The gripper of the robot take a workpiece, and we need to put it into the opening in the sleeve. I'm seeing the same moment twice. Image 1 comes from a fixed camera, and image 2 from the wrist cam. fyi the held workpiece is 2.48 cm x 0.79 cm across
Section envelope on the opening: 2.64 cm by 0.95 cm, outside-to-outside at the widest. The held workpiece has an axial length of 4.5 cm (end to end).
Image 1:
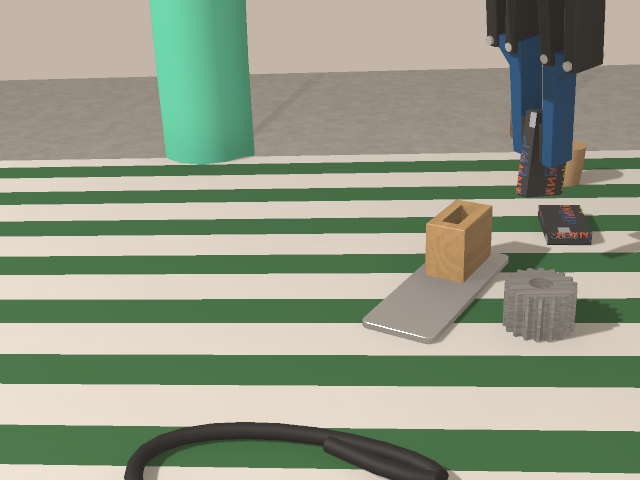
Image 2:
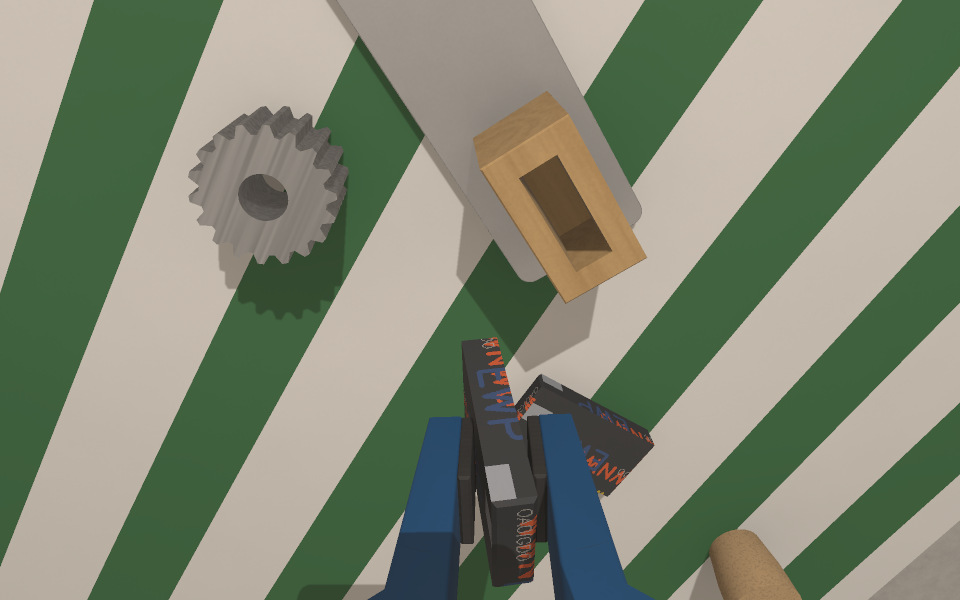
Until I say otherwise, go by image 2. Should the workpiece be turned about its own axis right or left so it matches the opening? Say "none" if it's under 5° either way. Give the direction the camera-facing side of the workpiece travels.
Left
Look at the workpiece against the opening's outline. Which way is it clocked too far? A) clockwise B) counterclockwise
A
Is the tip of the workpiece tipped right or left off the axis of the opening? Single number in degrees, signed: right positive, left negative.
-2
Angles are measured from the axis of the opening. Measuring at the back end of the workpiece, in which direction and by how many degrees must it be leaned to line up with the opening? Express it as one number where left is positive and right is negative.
+2°
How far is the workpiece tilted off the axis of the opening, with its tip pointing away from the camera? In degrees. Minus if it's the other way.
-10
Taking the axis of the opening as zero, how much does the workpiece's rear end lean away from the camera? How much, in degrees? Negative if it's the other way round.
10
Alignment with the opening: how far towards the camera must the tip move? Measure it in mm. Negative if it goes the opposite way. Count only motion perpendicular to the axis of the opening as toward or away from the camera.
29.4
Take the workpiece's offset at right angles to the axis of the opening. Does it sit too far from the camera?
Yes.
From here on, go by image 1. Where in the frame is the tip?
x=539, y=194
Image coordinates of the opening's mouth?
x=460, y=214
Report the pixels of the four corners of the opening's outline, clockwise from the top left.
x=441, y=221, x=461, y=204, x=477, y=207, x=458, y=224
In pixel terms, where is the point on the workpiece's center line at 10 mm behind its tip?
x=541, y=176
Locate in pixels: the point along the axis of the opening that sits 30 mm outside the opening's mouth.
x=461, y=160
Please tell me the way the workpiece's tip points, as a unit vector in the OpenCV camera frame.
[-0.06, 0.96, 0.27]
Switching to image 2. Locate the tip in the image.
x=479, y=379
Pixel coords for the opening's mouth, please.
x=567, y=215
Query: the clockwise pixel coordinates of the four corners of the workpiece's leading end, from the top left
x=464, y=341, x=492, y=338, x=493, y=413, x=467, y=416
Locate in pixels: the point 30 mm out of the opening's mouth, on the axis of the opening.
x=596, y=270
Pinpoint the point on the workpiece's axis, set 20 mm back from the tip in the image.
x=493, y=443
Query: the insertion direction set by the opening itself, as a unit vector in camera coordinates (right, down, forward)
[-0.06, -0.45, 0.89]
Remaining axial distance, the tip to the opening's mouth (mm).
10.0 mm
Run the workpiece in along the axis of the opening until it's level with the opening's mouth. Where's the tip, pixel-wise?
x=477, y=356
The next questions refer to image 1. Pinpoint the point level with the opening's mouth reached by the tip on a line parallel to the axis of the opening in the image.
x=537, y=212
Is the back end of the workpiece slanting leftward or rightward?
It slants rightward.
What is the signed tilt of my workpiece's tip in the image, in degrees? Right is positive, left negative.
-4°
